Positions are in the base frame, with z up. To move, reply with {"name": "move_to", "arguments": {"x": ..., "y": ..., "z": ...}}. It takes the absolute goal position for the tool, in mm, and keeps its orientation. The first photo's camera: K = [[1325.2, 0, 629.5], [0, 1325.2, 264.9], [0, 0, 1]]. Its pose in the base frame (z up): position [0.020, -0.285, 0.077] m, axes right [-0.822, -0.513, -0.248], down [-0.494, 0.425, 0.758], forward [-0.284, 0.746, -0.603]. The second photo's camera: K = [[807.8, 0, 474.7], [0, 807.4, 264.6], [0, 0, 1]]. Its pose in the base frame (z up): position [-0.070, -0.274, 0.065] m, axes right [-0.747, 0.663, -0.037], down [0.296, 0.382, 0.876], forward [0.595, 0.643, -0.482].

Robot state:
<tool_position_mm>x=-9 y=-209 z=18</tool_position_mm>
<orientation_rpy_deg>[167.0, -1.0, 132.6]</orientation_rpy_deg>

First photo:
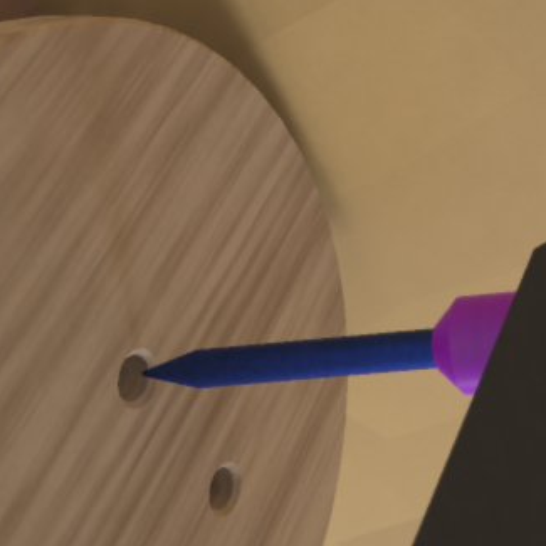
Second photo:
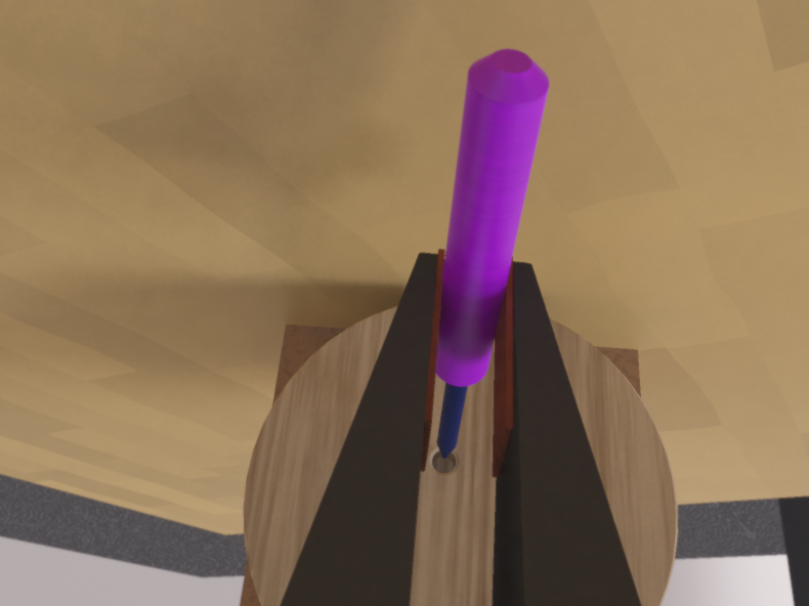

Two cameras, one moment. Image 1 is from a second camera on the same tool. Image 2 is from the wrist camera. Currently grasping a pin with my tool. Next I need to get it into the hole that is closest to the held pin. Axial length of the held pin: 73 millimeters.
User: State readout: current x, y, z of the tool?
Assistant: x=-9 y=-209 z=18
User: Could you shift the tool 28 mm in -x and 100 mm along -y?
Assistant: {"name": "move_to", "arguments": {"x": -37, "y": -309, "z": 18}}
